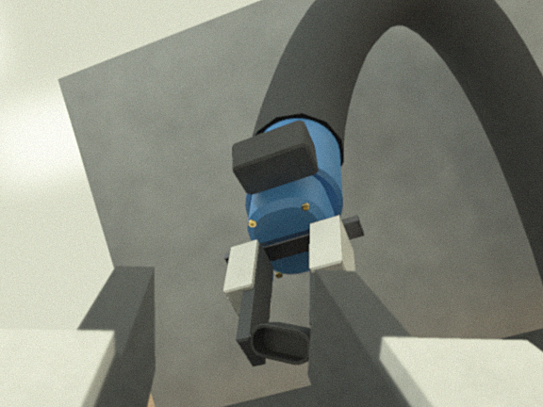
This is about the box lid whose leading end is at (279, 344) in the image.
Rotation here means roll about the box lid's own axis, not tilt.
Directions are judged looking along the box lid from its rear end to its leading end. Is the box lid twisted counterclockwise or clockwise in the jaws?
Counterclockwise
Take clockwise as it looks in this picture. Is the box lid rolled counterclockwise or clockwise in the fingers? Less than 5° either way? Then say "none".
Clockwise
